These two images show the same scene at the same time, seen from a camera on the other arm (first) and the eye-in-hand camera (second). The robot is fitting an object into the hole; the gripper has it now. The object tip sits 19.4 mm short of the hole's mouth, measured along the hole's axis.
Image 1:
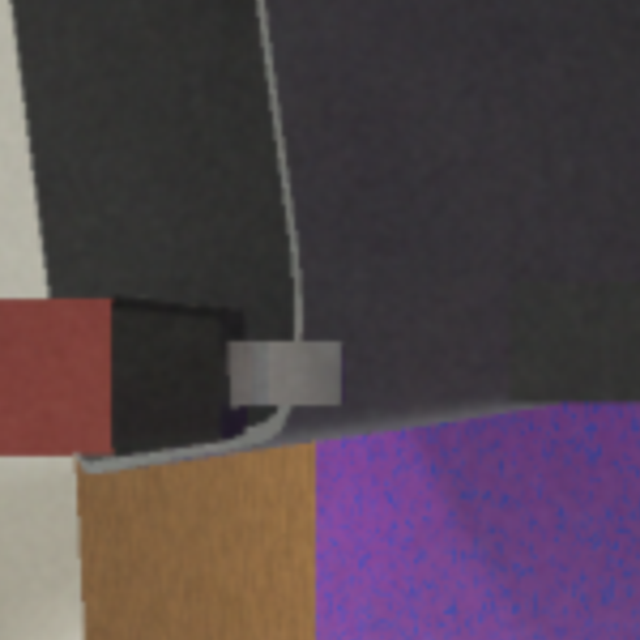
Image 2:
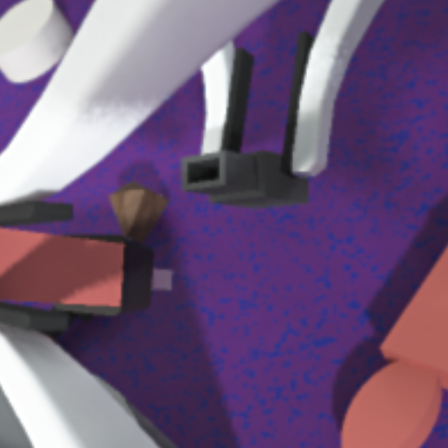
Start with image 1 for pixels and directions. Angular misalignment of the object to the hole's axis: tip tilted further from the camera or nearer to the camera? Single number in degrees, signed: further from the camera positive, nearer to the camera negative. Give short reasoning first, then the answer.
Tip at (343, 372)
30 mm back along its center line: (50, 375)
If it were straight, that would be at (54, 375)
The difference has a component of 4.4 px nearer to the camera
At about 3.87 px/mm, that's 4.4 / 3.87 = 1.1 mm
Its tail end leans asin(1.1 / 30) = 2° that way, so its tip points further from the camera
=> +2
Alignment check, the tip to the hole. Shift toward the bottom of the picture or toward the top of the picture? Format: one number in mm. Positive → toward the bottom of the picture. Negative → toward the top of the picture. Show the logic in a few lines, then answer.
Tip at (343, 372), hole at (512, 345)
Gap along the axis ≈ 19.4 mm
Pushed straight in, it lands at (523, 370)
Its miss has a component of 25.3 px toward the bottom of the picture
Scale that way ≈ 9.97 px/mm
Offset = 25.3 / 9.97 = 2.5 mm
=> -2.5
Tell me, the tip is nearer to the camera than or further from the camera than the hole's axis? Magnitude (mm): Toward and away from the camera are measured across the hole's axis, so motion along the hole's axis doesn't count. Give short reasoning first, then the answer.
Image 1: tip at (343, 372), hole at (512, 345)
Image 2: tip at (157, 279), hole at (203, 171)
Let g be the gap along the axis, d the offset away from image 1's camera, and s the offset downward in image 1
s ≈ 2.5 mm
In image 1 it looks 18.1 mm out along the axis: 1.0 g - 0.05 d = 18.1
In image 2 it looks 23.3 mm across the axis (down is positive): 0.96 d - 0.27 s = 23.3
Solving: g = 19.3 mm, d = 25.0 mm
=> 25.0 mm further
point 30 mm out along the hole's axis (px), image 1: (169, 348)
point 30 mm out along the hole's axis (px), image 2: (117, 155)
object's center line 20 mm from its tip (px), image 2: (93, 274)
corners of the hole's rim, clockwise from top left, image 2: (187, 163), (219, 157), (219, 179), (187, 183)
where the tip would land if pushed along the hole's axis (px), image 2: (210, 281)
